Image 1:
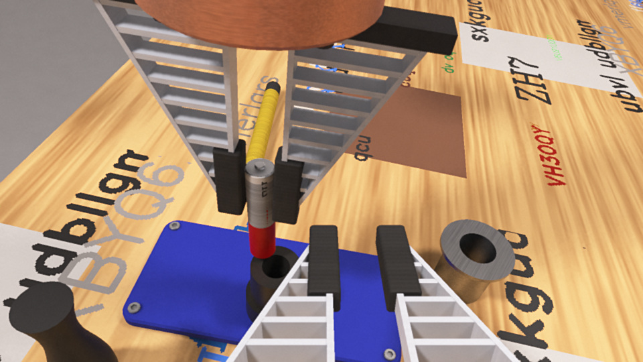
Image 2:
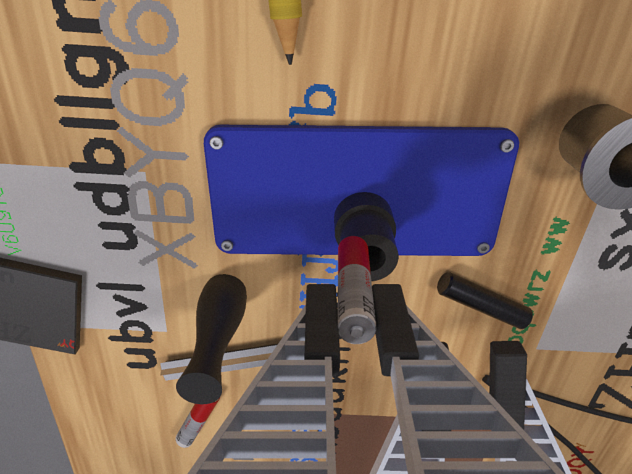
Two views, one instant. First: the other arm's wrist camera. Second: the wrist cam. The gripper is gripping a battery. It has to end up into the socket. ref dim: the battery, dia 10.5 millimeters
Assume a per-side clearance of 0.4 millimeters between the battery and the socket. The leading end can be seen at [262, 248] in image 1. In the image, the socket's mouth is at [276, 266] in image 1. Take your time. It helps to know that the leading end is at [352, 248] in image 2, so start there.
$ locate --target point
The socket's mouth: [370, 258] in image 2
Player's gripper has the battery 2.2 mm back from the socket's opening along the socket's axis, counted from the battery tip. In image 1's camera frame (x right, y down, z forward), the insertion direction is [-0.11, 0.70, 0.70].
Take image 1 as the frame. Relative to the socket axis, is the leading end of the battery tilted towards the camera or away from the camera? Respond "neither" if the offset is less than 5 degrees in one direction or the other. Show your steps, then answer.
If it were straight, the battery would be seen about 36° from end-on
It's seen about 39° from end-on
Its tail end leans 39 - 36 = 3° away from the camera, so its leading end points towards the camera
Final answer: neither
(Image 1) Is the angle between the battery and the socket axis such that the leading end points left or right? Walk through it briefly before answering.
Leading end at [262, 248]
30 mm back along its center line: [260, 196]
If it were straight, that would be at [264, 199]
The difference has a component of 3.3 px left
At about 2.79 px/mm, that's 3.3 / 2.79 = 1.2 mm
Its tail end leans asin(1.2 / 30) = 2° that way, so its leading end points right
Final answer: Right
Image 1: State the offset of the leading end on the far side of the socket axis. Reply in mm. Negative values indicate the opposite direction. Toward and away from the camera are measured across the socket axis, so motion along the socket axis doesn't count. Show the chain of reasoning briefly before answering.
Image 1: leading end at [262, 248], socket at [276, 266]
Image 2: leading end at [352, 248], socket at [370, 258]
Let g be the gap along the axis, d the offset away from image 1's camera, and s the offset to the right in image 1
s ≈ -5.6 mm
In image 1 it looks 6.8 mm out along the axis: 0.56 g + 0.83 d + 0.02 s = 6.8
In image 2 it looks -4.6 mm out along the axis: 0.56 g - 0.83 d + 0.03 s = -4.6
Solving: g = 2.2 mm, d = 6.8 mm
Final answer: +6.8
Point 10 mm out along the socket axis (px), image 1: [276, 251]
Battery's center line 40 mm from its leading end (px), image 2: [356, 320]
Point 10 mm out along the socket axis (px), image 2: [373, 274]
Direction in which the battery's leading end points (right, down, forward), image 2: [0.05, -0.48, 0.88]
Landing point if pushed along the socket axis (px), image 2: [352, 245]
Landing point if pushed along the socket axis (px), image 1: [262, 251]
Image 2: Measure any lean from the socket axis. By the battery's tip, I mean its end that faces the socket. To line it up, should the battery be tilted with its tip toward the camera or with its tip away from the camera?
Tilt it 3° with its tip toward the camera.
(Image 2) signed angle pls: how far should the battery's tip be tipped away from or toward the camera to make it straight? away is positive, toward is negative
-3°
